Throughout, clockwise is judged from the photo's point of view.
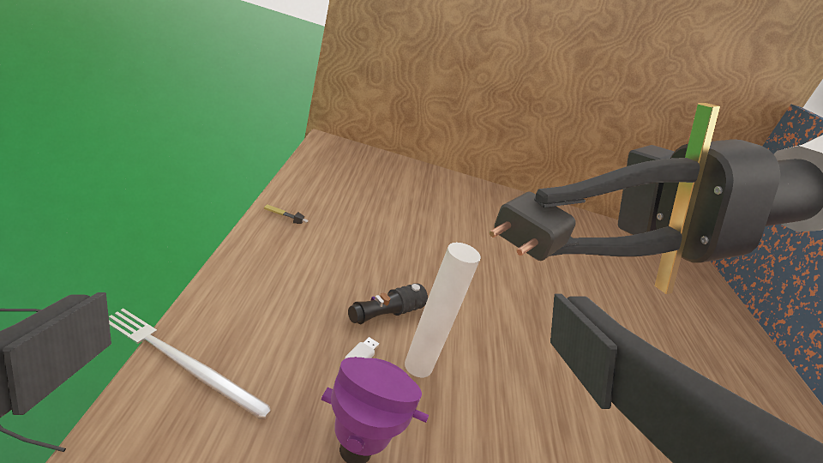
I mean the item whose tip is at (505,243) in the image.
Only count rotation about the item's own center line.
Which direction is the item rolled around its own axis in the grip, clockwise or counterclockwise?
clockwise
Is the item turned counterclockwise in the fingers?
no
